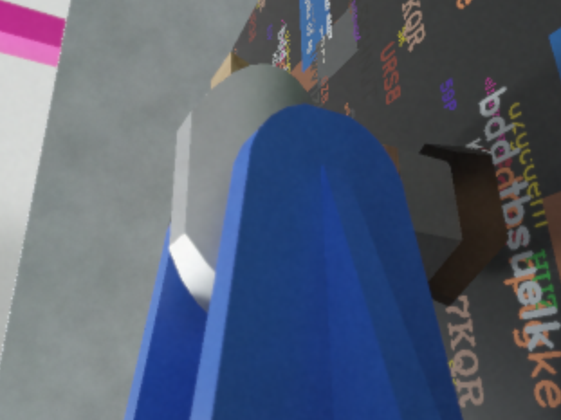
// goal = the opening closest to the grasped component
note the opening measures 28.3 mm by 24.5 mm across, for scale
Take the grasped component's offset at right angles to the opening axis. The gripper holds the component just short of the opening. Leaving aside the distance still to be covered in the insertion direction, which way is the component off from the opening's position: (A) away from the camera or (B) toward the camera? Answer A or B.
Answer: A
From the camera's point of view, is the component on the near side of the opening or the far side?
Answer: The far side.
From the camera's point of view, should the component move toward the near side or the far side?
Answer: Toward the near side.
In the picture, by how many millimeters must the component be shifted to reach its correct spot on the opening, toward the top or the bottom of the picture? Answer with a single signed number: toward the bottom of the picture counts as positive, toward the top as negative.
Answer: -2 mm
